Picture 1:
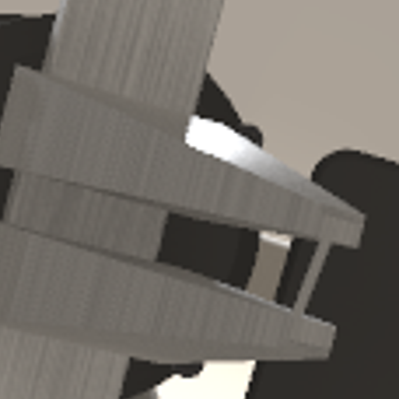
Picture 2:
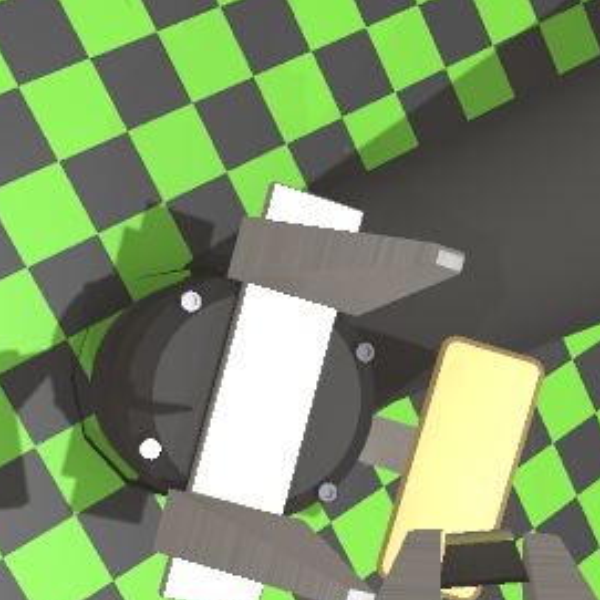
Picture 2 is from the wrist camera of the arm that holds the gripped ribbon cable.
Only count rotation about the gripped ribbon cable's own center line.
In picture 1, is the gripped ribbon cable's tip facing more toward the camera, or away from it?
Toward
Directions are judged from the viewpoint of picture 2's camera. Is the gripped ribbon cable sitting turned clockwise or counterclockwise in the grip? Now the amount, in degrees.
7° counterclockwise
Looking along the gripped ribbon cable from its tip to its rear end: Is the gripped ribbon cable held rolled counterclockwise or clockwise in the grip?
Clockwise
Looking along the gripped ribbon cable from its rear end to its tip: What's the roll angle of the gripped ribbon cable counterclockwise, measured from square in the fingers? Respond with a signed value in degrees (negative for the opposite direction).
7
